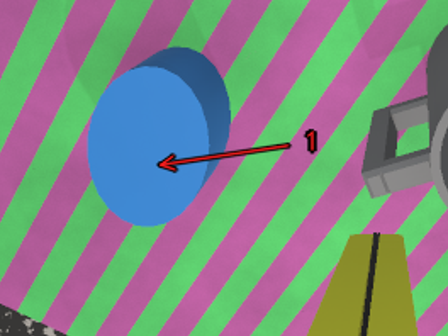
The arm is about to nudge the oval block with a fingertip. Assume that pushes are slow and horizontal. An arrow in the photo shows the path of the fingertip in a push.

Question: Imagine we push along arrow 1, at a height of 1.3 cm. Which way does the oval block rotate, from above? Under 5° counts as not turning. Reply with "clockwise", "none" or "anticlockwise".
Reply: clockwise
